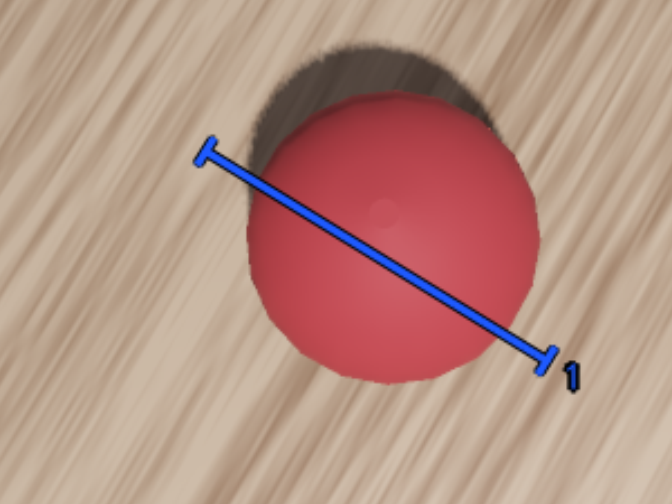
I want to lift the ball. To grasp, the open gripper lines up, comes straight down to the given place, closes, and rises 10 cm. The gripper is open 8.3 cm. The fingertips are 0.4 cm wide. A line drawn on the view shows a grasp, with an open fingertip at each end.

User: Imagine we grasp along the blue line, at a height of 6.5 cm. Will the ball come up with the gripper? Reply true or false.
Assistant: false
